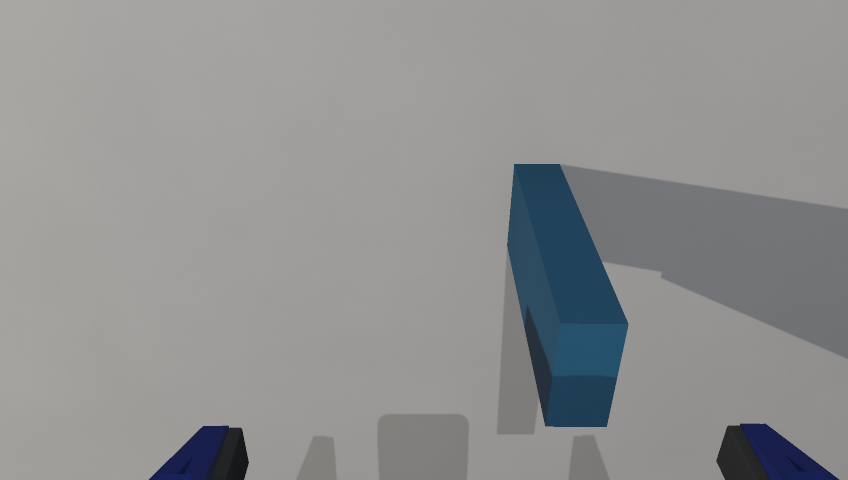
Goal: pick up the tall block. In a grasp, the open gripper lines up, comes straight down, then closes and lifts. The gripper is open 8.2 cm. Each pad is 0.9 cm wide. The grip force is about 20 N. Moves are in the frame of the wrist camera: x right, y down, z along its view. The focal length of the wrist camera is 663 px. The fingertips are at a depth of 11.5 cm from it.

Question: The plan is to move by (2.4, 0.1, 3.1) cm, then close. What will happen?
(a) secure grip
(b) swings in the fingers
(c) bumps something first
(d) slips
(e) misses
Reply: a

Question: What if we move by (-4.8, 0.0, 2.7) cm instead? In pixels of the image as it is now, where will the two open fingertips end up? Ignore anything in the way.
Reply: (53, 405) and (438, 404)
